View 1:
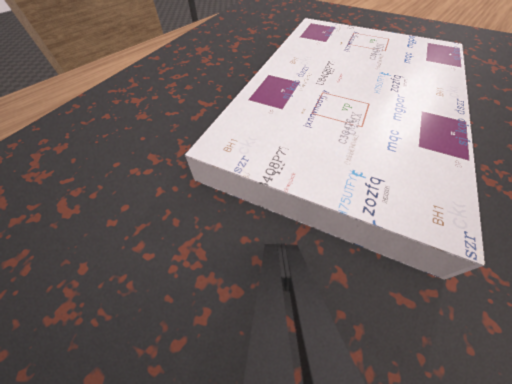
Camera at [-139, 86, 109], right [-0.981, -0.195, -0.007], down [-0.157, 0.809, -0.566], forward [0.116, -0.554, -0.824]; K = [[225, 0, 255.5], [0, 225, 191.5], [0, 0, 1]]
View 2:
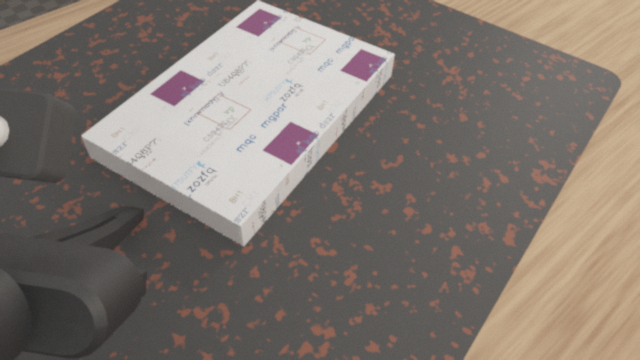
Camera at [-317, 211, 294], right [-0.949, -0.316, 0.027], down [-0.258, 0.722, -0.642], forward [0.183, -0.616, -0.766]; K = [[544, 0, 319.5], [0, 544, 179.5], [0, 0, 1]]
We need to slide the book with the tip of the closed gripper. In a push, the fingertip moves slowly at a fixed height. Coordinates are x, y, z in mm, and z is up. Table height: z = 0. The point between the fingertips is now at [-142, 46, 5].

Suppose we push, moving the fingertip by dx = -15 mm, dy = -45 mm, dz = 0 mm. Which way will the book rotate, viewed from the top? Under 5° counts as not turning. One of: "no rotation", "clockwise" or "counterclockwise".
no rotation
